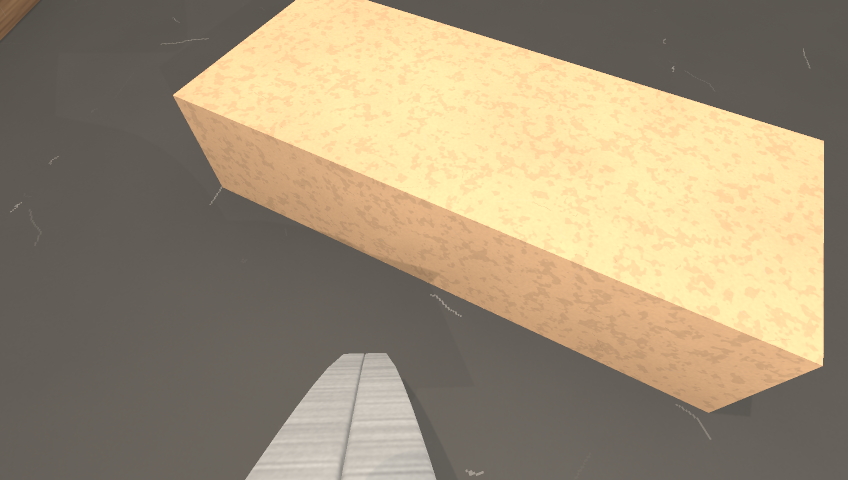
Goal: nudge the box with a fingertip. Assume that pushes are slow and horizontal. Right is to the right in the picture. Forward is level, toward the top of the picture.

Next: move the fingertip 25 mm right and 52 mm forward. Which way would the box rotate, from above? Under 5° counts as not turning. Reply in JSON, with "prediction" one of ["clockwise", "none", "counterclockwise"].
{"prediction": "none"}

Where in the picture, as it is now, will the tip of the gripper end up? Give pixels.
(460, 205)
